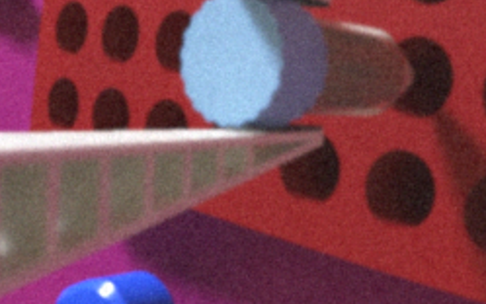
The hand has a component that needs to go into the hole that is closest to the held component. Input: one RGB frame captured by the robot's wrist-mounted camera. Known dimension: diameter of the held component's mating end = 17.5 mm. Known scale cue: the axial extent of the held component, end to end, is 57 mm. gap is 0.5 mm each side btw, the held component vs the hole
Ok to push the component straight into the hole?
Yes. It's lined up and straight, so guide it straight in.
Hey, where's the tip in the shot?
(405, 76)
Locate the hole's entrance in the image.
(416, 77)
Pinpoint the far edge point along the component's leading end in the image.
(396, 75)
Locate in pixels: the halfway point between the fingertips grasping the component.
(315, 66)
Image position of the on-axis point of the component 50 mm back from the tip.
(256, 60)
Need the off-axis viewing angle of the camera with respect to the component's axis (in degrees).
29°
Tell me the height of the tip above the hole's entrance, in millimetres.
5 mm
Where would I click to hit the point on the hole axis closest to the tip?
(404, 76)
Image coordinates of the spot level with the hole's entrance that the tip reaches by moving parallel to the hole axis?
(416, 77)
